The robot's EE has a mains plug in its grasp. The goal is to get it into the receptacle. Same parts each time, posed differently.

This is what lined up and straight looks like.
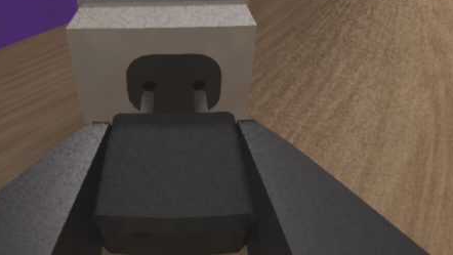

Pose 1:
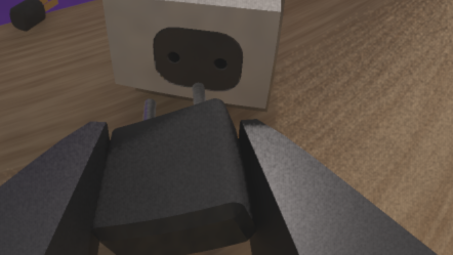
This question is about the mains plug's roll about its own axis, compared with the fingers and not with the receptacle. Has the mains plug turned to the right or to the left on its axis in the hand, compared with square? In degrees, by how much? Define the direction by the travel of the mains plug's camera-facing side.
left, 22°
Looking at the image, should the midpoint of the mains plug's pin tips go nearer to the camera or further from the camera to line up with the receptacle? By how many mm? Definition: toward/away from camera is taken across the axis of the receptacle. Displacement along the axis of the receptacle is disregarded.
nearer, 6.3 mm

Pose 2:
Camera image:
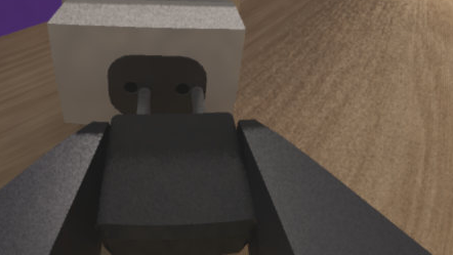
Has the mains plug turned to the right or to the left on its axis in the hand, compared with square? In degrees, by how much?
right, 1°
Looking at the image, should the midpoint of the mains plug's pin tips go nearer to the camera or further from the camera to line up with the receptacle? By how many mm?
0.0 mm

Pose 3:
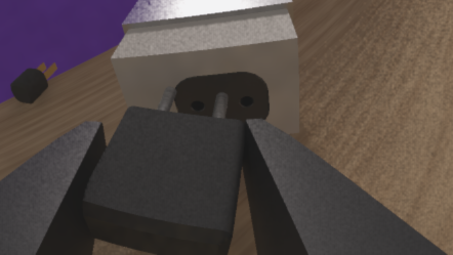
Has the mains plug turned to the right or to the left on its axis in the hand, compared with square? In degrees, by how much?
0°
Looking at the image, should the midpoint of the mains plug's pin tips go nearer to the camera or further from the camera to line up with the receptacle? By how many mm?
further, 6.7 mm

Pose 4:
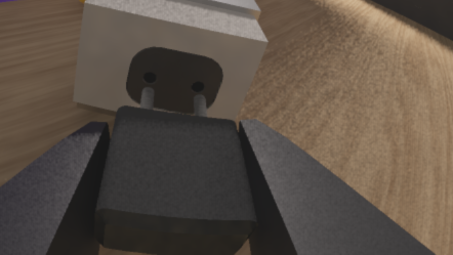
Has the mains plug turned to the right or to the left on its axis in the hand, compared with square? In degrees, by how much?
right, 12°
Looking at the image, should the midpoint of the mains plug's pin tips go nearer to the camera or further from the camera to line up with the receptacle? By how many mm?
nearer, 0.3 mm

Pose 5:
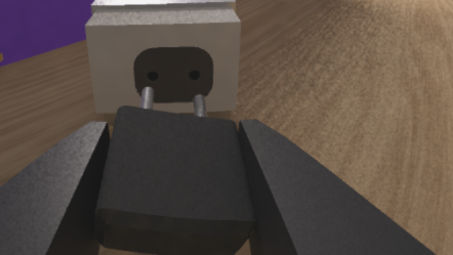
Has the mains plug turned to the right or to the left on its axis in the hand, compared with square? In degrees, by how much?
right, 12°
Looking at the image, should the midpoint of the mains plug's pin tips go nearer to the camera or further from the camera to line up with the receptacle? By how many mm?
further, 6.9 mm

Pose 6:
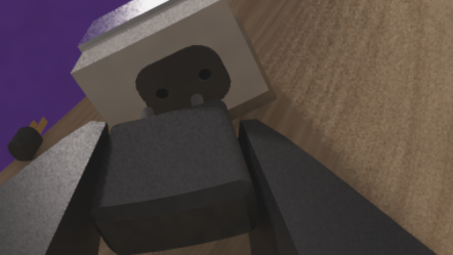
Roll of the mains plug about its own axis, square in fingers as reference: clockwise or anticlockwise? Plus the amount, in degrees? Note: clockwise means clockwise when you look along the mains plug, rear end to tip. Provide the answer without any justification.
anticlockwise, 15°
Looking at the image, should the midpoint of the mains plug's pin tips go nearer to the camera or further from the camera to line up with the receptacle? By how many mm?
nearer, 2.1 mm
